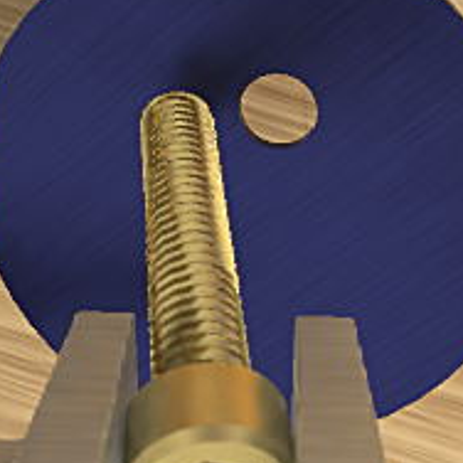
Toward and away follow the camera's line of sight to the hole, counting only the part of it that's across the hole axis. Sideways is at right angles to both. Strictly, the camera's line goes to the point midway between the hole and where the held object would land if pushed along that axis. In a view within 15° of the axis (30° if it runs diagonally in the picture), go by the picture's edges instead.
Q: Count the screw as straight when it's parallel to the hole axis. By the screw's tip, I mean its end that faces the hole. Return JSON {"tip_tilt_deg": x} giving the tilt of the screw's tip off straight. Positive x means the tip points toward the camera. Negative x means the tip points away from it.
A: {"tip_tilt_deg": 3.1}

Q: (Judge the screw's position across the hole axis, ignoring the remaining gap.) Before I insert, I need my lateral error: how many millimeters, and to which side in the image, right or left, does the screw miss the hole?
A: 12 mm, left

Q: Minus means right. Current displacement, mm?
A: 12 mm

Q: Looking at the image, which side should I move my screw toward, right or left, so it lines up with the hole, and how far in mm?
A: Right, 12 mm

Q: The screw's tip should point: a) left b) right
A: b
